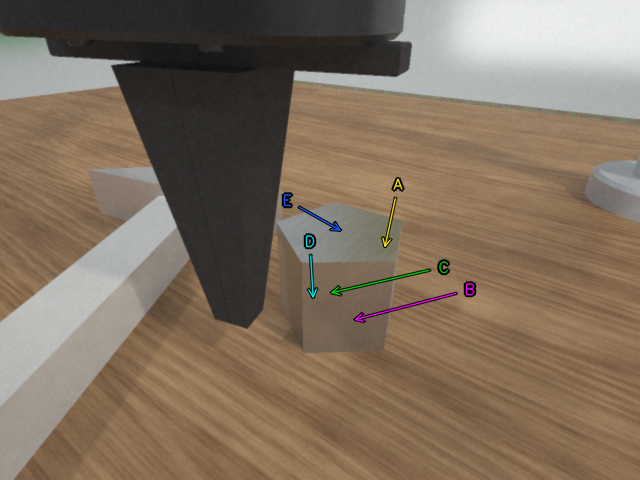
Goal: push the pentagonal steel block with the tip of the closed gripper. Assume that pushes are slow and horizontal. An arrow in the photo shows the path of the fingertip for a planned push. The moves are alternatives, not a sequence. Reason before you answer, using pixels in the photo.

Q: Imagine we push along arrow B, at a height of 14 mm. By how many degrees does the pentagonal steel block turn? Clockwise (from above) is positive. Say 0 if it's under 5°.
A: Center of mass: (340, 275)
Path: (456, 293) to (355, 319)
Looking along the push, its line passes 20 mm left of the center of mass.
Pushing on the left turns it clockwise.
Answer: 27

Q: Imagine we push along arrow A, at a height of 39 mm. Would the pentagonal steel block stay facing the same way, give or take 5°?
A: Center of mass: (340, 275)
Path: (395, 198) to (385, 246)
Looking along the push, its line passes 17 mm left of the center of mass.
Pushing on the left turns it clockwise.
Answer: No

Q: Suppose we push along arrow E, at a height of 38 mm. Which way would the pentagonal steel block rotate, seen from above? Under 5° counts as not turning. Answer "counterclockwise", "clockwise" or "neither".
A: Center of mass: (340, 275)
Path: (299, 207) to (339, 229)
Looking along the push, its line passes 7 mm left of the center of mass.
Pushing on the left turns it clockwise.
Answer: clockwise
